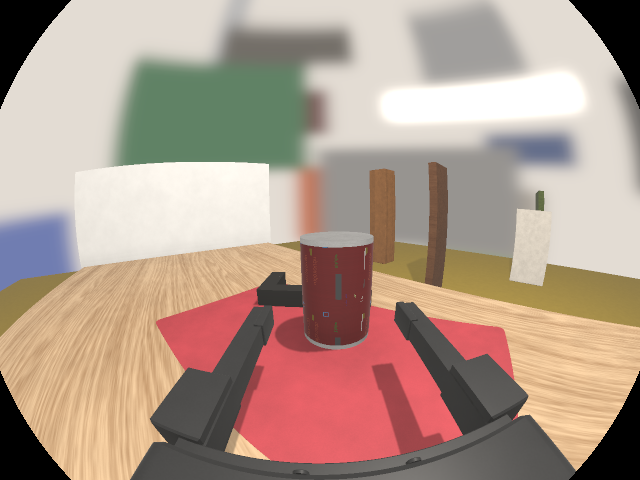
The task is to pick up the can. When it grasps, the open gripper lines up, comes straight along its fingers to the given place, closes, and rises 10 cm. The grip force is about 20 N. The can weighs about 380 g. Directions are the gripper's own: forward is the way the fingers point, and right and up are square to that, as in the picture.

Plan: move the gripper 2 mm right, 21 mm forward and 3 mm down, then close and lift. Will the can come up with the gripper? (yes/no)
no
